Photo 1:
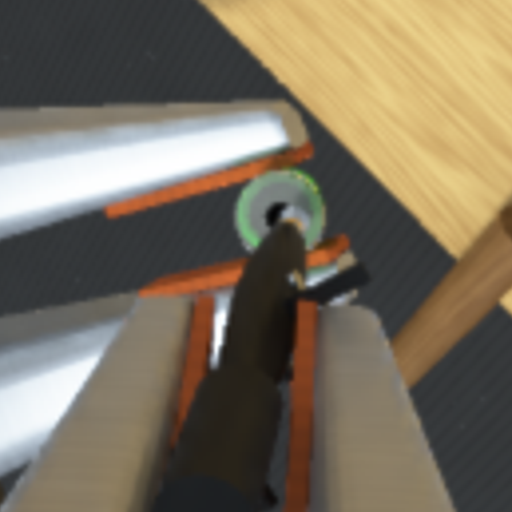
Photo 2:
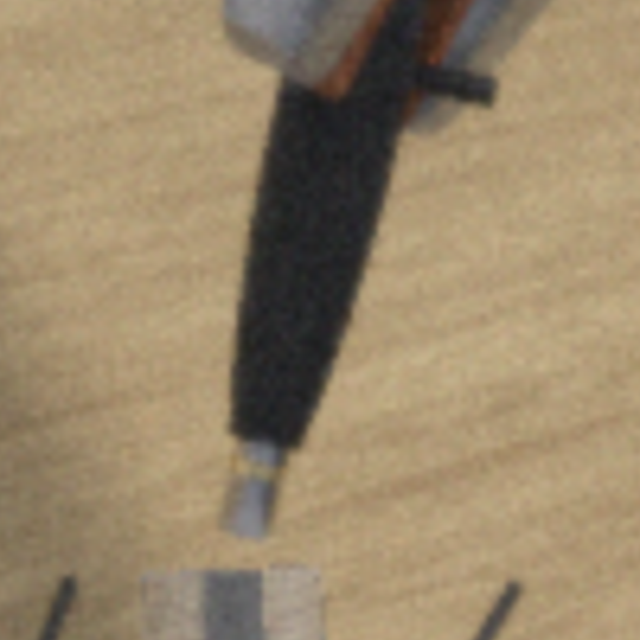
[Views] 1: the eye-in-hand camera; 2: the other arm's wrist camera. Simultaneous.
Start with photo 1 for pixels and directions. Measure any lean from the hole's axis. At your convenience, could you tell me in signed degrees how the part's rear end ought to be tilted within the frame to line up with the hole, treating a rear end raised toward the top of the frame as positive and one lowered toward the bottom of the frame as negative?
+18°
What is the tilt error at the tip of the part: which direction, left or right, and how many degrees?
Right, 6°
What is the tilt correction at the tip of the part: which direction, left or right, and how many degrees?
Left, 6°
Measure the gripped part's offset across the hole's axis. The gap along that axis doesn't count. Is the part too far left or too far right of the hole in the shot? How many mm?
Right, 1.8 mm
